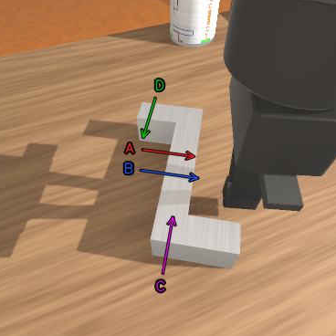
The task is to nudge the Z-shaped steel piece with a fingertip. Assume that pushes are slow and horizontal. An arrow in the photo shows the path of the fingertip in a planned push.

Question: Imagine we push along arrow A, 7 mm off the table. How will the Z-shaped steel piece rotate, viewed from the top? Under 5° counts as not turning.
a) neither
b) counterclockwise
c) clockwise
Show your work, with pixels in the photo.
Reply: The push goes from (142, 149) to (193, 156).
In the photo, it goes mostly right.
The center of mass is at (180, 174). Projected to the push's height, it's at (180, 179).
The push's line passes above the center of mass.
Pushing right, above the center of mass, turns it clockwise.
Answer: c
